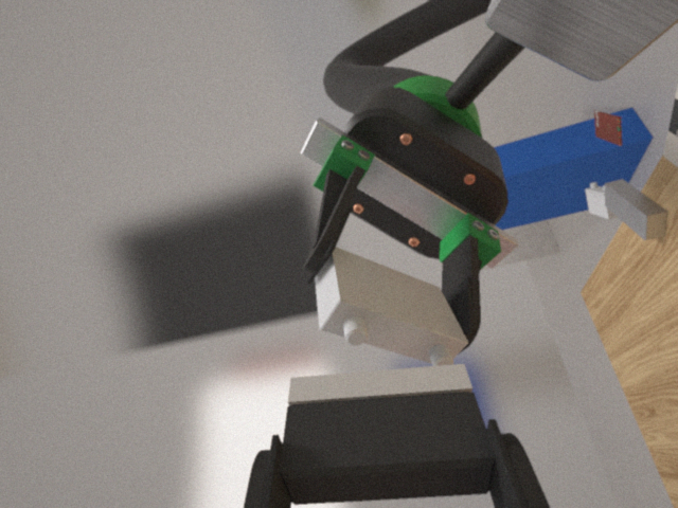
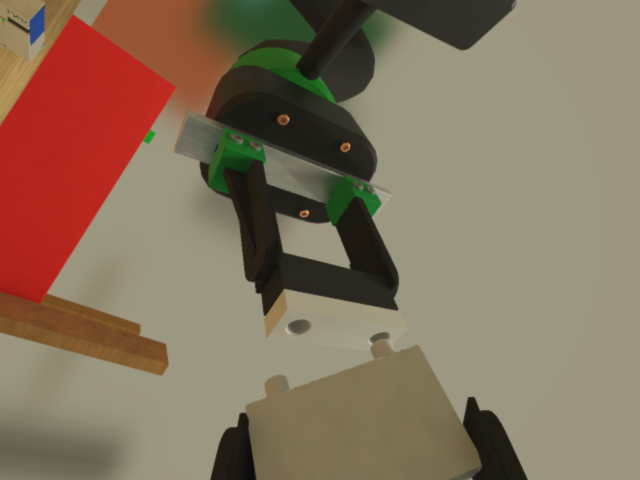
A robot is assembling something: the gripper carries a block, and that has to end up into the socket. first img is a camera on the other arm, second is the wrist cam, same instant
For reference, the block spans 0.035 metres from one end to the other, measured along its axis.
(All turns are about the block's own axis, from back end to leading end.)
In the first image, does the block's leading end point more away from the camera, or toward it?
Toward
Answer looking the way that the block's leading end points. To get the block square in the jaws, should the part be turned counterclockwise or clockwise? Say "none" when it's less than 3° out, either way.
none
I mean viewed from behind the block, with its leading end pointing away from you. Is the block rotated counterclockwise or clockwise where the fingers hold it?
Clockwise
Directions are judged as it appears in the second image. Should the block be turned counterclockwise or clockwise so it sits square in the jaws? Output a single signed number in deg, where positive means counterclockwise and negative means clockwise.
2
